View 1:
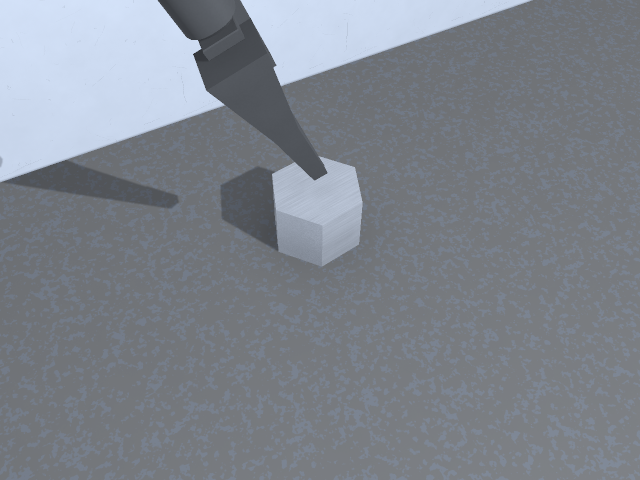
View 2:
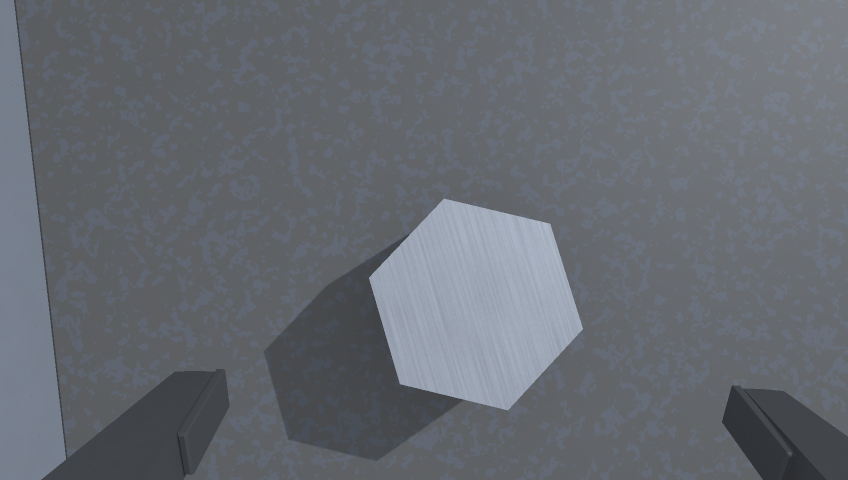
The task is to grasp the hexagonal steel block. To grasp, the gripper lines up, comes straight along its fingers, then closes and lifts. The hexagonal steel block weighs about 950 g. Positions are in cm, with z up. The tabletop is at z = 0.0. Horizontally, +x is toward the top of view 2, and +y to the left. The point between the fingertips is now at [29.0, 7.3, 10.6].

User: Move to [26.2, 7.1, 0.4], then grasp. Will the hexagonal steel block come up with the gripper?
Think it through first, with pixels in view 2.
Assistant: Open fingertips: [332, 406] and [584, 414]
Their height above the table: 0.4 cm
Way in: clear.
Between the pads: nothing. They close 0.7 cm to the side of it.
Answer: No.
